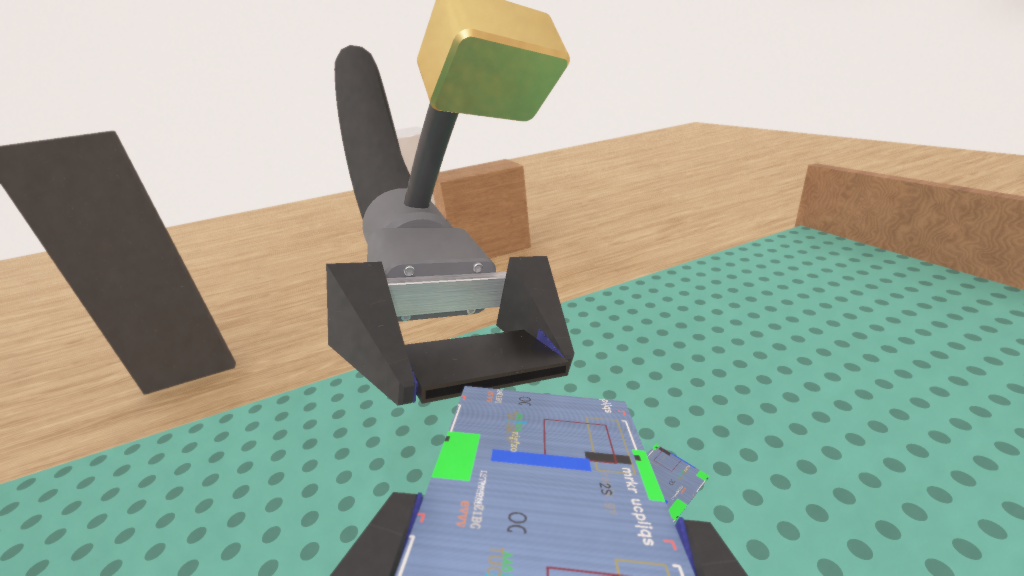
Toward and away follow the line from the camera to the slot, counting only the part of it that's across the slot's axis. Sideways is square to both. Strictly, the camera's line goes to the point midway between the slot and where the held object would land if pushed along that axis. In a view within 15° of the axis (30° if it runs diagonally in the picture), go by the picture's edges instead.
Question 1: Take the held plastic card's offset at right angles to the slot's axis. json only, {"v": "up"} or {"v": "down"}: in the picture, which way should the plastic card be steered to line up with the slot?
{"v": "down"}
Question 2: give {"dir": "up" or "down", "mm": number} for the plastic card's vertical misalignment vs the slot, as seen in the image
{"dir": "up", "mm": 6.7}
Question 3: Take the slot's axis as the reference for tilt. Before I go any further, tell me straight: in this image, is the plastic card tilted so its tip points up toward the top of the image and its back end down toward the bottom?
Yes
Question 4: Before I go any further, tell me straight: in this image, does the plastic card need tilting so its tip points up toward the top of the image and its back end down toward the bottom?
No
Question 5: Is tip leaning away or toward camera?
away
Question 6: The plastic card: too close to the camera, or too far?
Too far
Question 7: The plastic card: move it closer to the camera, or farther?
Closer
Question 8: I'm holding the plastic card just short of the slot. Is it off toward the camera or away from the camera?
It's off away from the camera.
